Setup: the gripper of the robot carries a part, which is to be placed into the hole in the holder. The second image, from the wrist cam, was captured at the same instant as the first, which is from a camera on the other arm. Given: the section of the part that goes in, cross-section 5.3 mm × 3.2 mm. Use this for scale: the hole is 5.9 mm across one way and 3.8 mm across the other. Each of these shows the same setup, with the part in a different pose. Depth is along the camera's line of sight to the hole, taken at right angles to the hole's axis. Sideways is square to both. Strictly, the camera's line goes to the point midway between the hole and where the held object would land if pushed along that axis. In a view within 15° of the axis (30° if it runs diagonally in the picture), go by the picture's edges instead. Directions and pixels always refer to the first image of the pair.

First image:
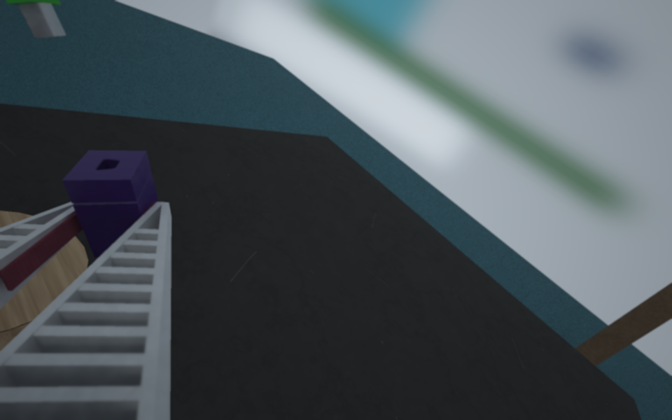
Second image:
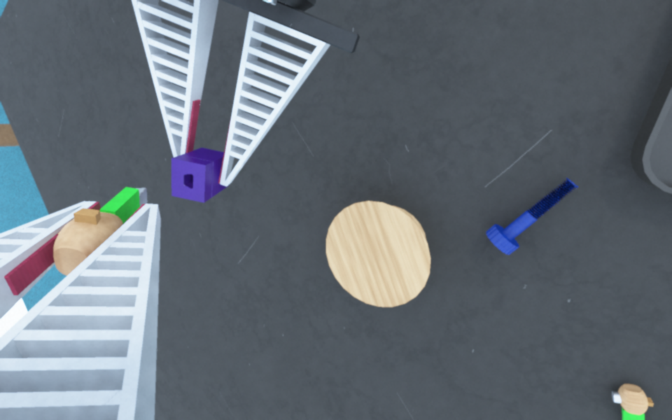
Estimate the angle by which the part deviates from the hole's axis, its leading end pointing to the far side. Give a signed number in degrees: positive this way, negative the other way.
-10
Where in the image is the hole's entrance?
[108, 164]
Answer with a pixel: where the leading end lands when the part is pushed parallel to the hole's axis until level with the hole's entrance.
[98, 171]

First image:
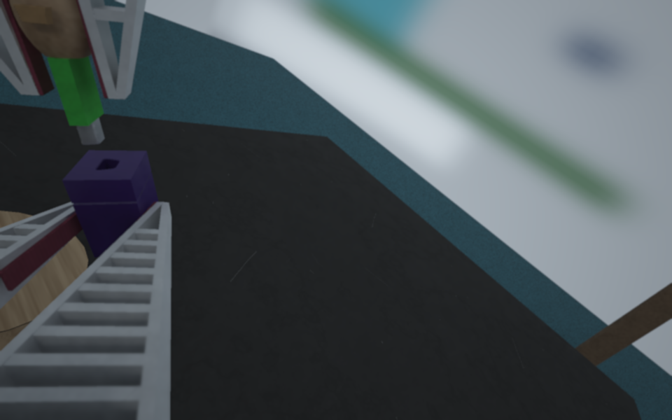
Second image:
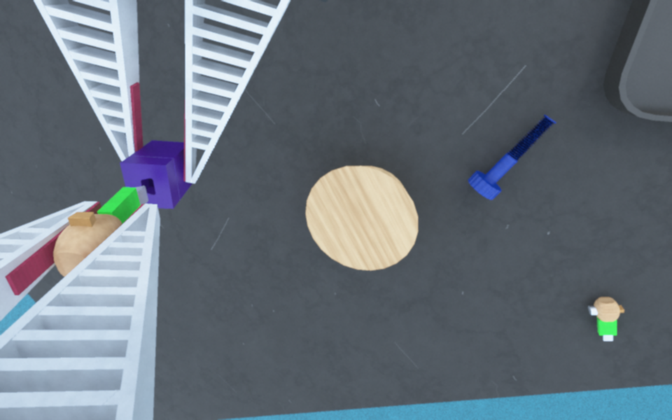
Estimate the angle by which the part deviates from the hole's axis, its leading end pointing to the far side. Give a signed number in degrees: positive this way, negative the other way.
-2
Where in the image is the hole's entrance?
[108, 164]
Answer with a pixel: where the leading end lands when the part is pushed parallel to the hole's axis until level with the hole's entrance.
[102, 165]

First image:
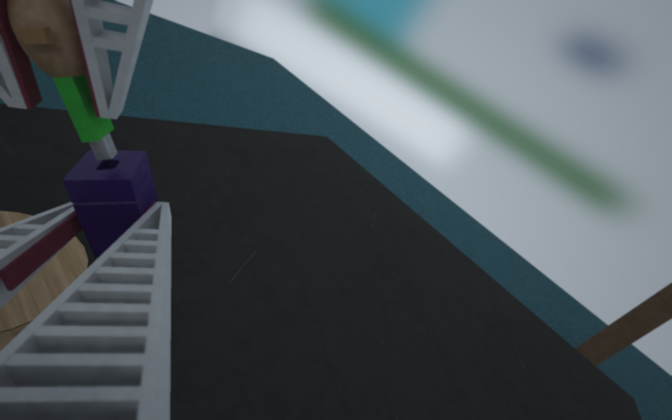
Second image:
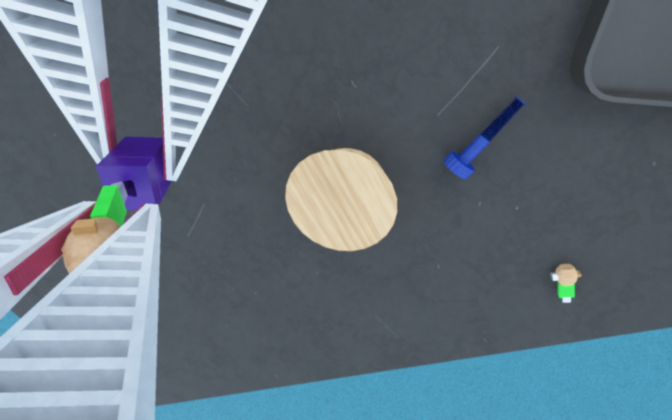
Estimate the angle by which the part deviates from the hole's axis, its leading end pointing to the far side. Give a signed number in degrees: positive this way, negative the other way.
-8
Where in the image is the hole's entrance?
[108, 164]
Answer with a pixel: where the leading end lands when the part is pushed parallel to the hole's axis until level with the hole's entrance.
[111, 167]

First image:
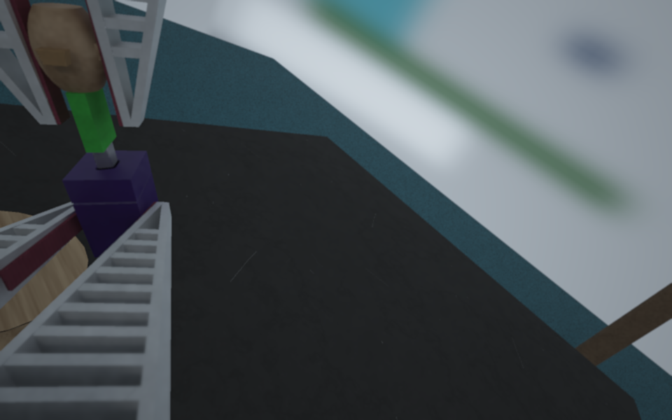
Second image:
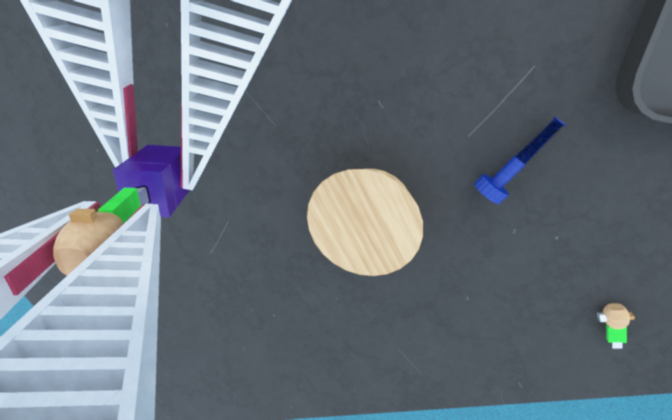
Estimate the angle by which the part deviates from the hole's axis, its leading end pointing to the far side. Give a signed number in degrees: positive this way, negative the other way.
0
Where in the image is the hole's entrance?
[108, 164]
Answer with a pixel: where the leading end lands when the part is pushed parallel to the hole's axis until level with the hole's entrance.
[108, 164]

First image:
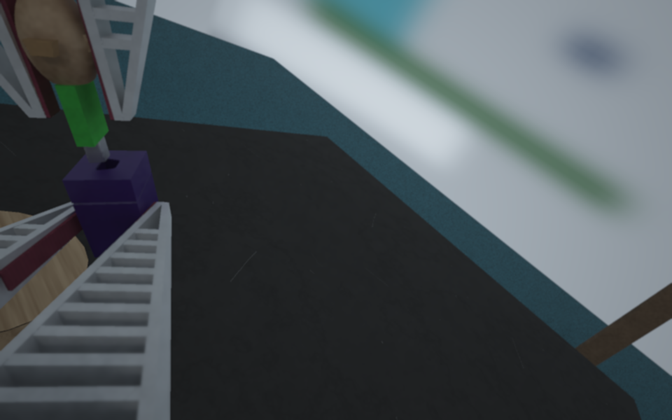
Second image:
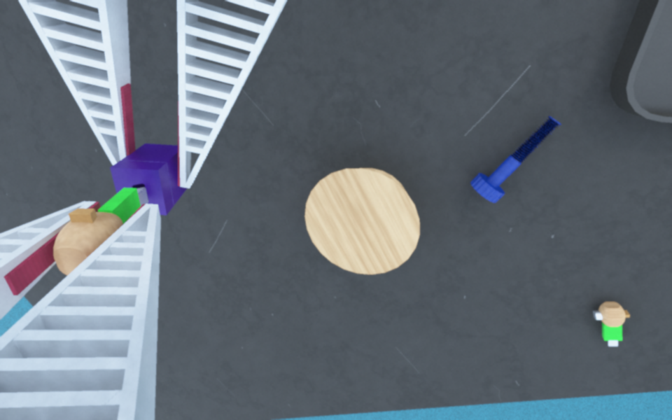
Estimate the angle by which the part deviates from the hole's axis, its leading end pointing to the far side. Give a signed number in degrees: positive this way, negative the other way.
0
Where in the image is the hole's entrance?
[108, 164]
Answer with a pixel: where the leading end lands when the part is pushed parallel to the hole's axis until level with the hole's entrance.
[102, 164]

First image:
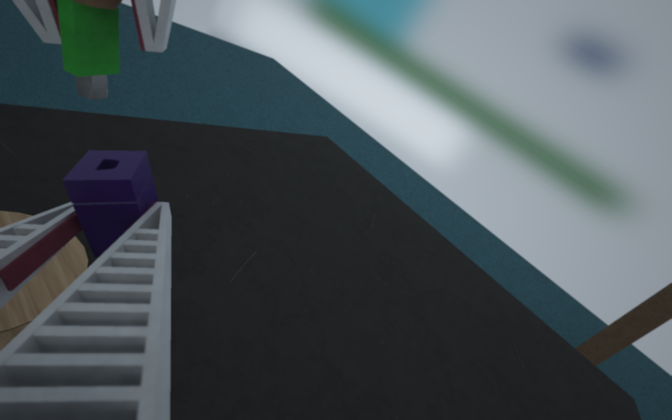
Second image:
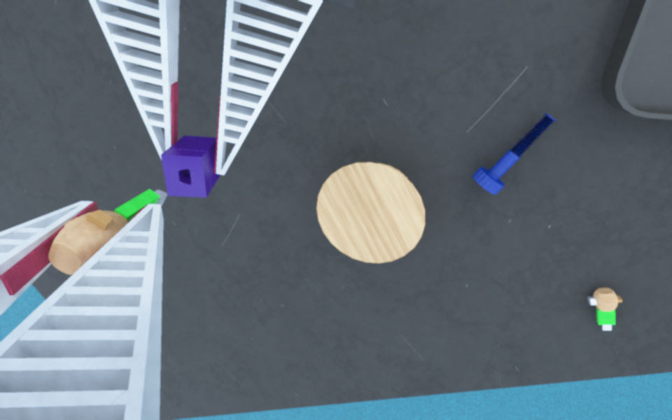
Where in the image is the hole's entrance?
[108, 164]
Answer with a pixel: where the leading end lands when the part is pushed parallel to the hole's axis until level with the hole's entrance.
[115, 164]
